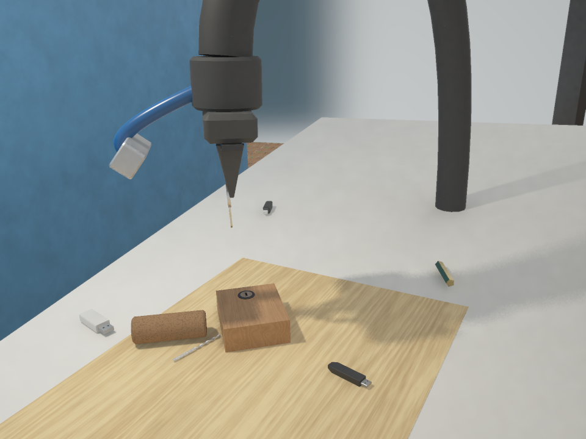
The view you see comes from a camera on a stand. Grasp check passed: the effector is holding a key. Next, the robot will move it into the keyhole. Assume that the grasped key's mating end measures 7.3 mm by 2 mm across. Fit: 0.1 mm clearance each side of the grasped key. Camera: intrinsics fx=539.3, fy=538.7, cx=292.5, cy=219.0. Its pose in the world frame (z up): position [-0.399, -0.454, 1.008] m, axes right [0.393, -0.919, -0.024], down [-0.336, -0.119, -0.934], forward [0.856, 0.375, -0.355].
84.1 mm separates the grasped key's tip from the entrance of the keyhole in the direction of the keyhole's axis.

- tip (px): [231, 227]
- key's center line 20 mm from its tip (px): [229, 209]
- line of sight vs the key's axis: 66 degrees
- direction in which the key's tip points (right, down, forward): [0.05, 0.91, 0.40]
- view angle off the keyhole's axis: 62 degrees
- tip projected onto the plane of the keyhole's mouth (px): [236, 299]
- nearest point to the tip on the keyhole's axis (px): [241, 223]
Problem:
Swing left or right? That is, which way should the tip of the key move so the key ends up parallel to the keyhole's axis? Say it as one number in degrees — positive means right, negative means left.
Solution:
-2
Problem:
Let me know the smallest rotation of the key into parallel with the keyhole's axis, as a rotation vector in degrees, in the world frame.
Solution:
[0, 3, 0]
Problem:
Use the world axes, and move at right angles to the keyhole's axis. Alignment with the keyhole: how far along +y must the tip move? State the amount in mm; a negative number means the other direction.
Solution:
-4.7
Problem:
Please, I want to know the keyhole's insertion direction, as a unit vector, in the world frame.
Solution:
[0.00, 0.00, -1.00]
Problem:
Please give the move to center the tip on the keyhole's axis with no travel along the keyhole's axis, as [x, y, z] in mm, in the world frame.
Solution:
[13.4, -4.7, 0.0]
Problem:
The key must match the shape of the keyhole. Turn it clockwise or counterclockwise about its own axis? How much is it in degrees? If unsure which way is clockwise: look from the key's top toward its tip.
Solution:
Hard to tell from this view: somewhere between 7 degrees clockwise and 58 degrees counterclockwise. A closer look or another angle would help.
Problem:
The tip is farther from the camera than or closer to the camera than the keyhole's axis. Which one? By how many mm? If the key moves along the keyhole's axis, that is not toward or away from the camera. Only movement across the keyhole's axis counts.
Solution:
Unclear from this view: probably between 13.0 mm closer and 3.0 mm closer. A closer look or another angle would help.
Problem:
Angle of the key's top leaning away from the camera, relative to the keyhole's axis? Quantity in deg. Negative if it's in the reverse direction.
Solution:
-3
